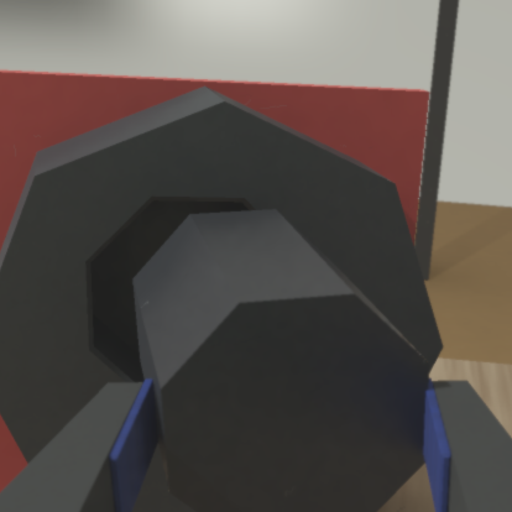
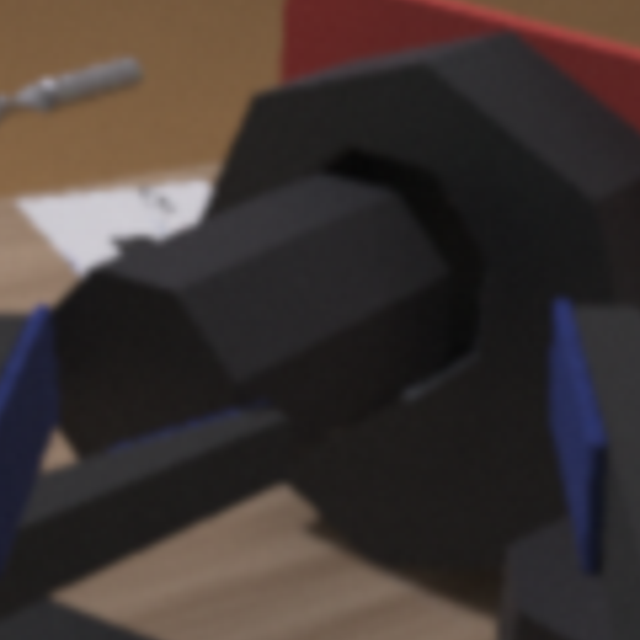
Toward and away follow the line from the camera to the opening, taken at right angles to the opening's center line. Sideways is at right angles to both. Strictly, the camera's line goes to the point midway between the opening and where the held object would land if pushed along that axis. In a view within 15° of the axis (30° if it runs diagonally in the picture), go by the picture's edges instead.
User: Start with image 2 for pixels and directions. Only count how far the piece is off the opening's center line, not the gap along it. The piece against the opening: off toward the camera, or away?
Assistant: toward the camera
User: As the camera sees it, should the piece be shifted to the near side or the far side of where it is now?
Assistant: the far side
